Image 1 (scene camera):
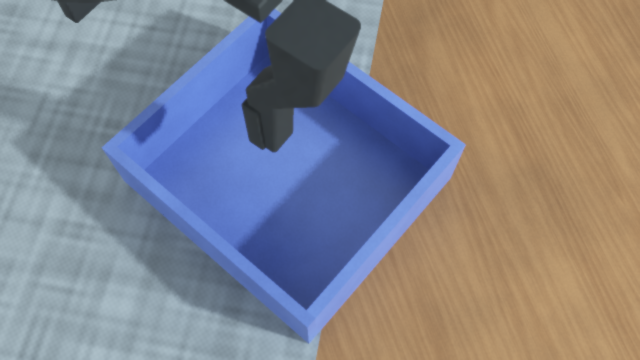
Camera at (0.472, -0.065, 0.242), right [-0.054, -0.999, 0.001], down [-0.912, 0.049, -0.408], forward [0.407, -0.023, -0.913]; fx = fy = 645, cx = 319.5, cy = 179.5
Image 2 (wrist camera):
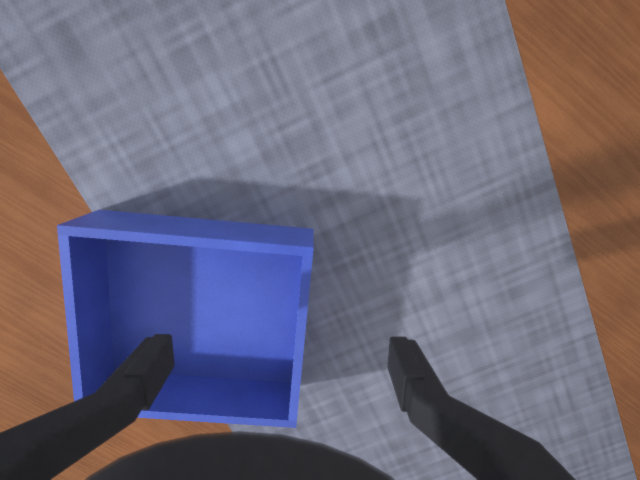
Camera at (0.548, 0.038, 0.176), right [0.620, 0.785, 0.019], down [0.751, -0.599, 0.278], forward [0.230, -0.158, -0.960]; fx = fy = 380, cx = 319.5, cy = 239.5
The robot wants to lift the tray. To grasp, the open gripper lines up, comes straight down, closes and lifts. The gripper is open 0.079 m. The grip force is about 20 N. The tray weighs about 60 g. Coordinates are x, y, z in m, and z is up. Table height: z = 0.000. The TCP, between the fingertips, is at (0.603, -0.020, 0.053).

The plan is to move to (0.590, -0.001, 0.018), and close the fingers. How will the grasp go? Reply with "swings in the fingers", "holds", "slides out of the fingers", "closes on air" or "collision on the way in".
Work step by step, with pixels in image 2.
Open fingertips: (213, 262) and (392, 265)
Their height above the table: 0.018 m
Way in: clear.
The fingers overlap it by 0.013 m from their tips.
Width at the pads: 0.004 m
Once gripped, the pads press on it head-on.
Weight: about 60 g
Center of mass: (200, 314), 0.058 m horizontally from the middle of where it's gripped
The pads can hold that.
Answer: holds
